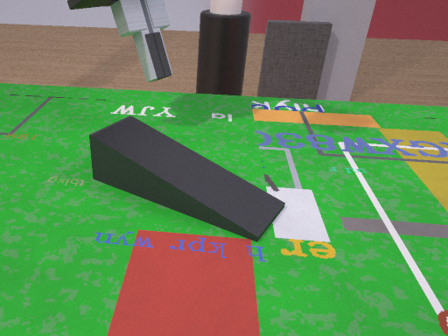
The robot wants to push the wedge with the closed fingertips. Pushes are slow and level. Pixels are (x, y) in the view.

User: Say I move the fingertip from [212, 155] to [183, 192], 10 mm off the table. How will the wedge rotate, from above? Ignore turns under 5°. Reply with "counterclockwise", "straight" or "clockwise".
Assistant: clockwise

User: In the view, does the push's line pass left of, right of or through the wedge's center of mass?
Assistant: Right of it

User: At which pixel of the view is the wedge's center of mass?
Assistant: [163, 170]

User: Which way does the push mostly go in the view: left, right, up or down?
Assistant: down
